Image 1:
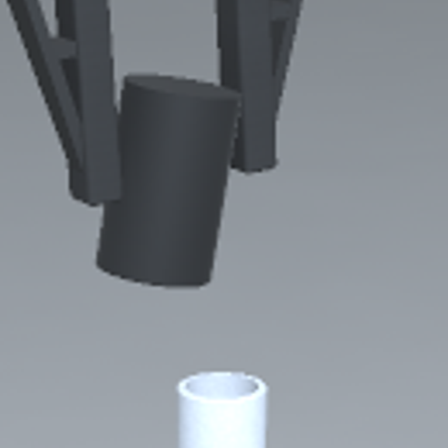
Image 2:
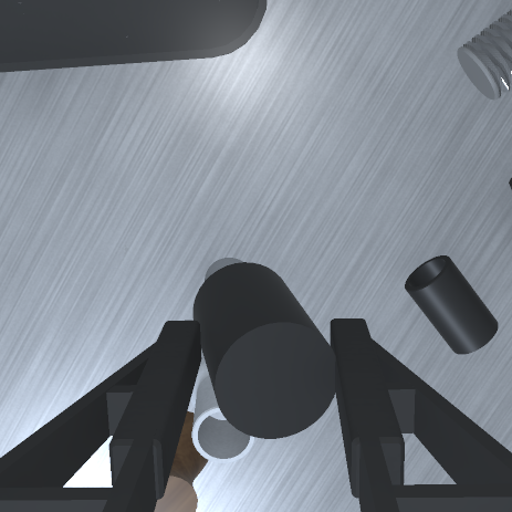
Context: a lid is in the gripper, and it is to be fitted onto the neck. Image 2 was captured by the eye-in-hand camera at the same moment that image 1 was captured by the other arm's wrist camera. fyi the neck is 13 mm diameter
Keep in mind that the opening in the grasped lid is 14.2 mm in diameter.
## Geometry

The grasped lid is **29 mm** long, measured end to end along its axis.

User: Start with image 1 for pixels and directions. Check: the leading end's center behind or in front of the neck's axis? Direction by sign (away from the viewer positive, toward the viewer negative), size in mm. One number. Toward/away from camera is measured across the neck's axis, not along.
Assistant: +29
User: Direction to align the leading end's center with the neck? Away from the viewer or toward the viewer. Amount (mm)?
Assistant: 29 mm toward
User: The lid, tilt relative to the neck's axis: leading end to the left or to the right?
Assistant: Left
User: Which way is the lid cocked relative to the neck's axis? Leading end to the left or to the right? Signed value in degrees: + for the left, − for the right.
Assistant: +9
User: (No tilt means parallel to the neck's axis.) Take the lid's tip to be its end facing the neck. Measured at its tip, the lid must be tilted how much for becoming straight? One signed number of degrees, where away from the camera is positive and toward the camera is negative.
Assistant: +3°
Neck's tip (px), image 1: (221, 386)
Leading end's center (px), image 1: (152, 272)
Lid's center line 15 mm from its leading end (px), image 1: (168, 177)
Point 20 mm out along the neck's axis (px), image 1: (223, 252)
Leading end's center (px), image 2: (242, 309)
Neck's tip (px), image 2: (224, 435)
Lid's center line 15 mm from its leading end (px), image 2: (258, 342)
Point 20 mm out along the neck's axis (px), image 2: (222, 494)
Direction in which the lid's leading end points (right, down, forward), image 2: [-0.21, -0.25, 0.95]
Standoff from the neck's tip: 9 mm
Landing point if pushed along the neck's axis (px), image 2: (242, 293)
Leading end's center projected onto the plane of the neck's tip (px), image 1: (153, 327)
